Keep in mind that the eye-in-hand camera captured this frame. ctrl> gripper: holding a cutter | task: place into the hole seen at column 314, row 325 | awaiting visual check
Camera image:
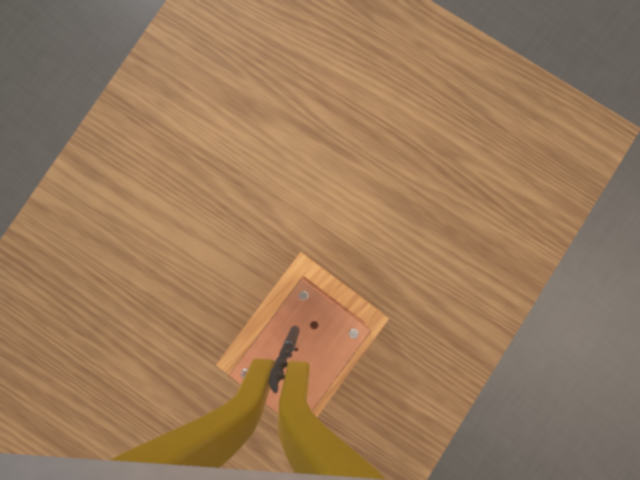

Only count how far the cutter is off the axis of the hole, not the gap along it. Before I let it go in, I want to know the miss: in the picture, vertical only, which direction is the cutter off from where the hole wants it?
Up
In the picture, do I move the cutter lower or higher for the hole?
Move it lower in the picture.
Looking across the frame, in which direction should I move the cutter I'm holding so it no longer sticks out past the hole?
To the right.
